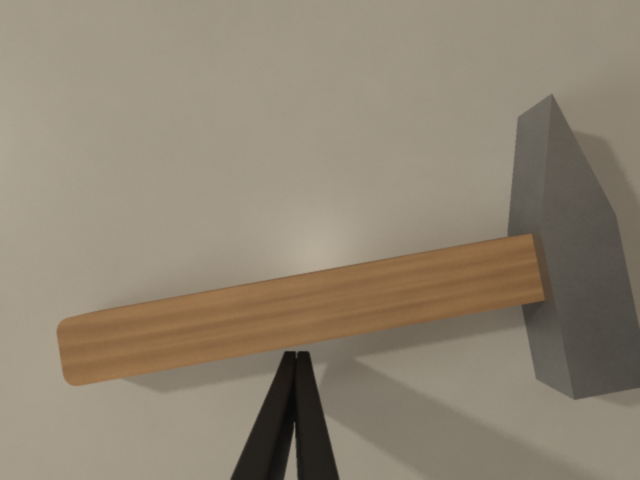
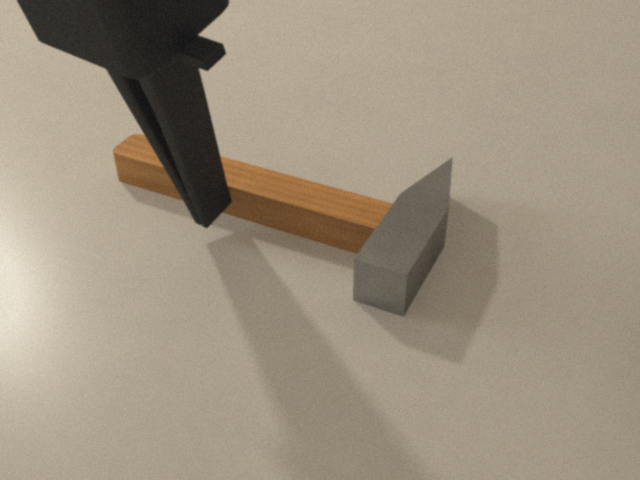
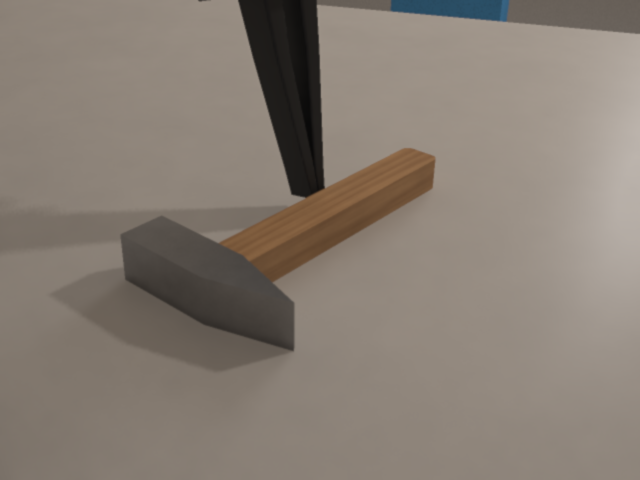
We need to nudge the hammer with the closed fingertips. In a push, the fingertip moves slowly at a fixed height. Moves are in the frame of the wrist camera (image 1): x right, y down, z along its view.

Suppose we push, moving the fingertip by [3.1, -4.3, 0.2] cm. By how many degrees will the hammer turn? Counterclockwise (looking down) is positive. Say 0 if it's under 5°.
-26
